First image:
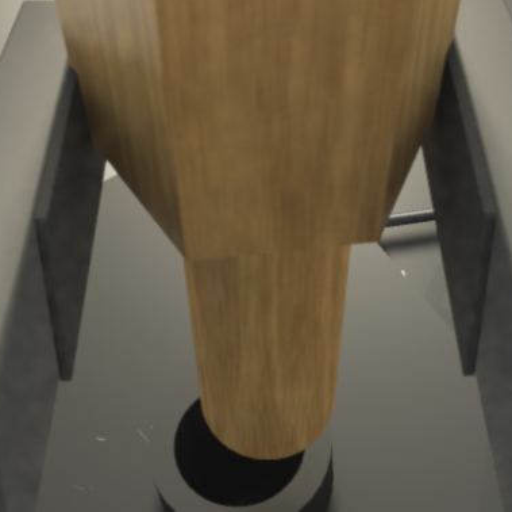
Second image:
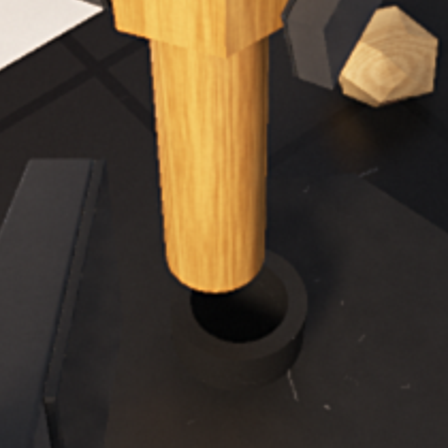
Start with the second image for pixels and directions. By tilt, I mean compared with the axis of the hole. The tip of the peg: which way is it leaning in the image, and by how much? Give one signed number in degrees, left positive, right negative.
-2°
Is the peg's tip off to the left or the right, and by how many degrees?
The right, 2°
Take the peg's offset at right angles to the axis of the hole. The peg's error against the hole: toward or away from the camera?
Away
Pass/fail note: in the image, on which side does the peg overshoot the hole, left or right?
Left
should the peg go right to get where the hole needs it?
yes
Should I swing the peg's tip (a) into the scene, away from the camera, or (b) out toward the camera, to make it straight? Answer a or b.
a
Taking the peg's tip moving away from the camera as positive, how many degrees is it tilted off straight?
-5°
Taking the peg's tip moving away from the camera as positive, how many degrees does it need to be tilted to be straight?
5°
